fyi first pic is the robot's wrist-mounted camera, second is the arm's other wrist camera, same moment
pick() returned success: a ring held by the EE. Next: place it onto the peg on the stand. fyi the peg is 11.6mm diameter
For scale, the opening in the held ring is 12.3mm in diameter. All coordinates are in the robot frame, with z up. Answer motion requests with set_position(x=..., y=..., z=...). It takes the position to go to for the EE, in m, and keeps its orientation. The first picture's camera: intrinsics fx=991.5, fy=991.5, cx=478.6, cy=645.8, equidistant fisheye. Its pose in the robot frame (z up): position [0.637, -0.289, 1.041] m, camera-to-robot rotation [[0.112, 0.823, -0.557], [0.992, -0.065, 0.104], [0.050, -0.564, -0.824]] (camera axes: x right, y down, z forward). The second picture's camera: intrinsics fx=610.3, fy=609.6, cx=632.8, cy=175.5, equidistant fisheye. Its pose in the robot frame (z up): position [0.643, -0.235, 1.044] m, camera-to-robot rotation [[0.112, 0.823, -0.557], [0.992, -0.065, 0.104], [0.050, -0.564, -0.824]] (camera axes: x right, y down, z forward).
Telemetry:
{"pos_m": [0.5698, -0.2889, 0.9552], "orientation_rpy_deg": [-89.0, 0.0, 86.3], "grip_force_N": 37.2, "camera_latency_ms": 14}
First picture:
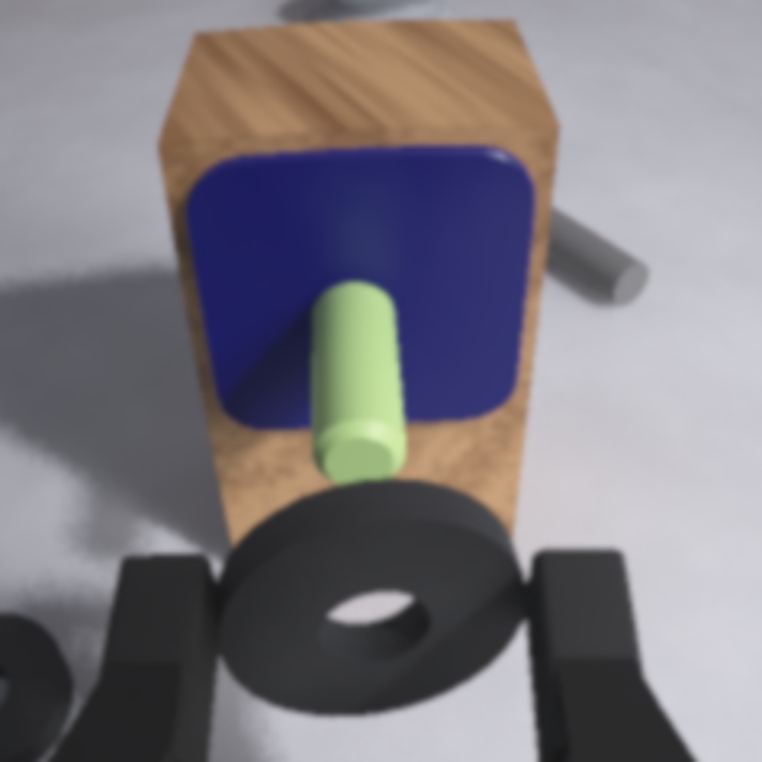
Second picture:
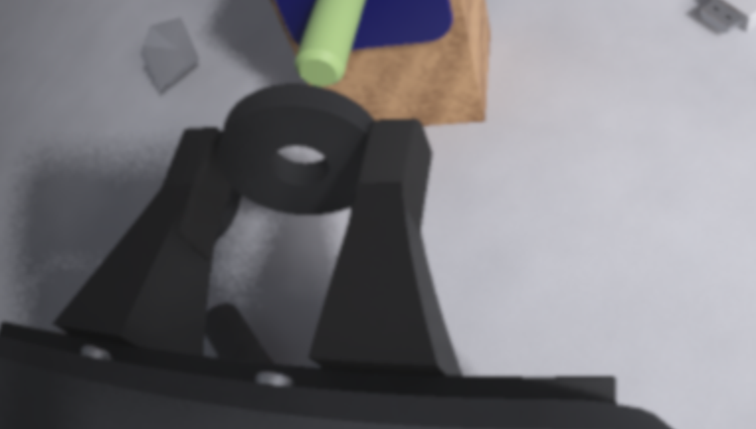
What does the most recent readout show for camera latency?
14 ms
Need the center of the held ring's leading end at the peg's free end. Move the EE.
set_position(x=0.5514, y=-0.2890, z=0.9567)
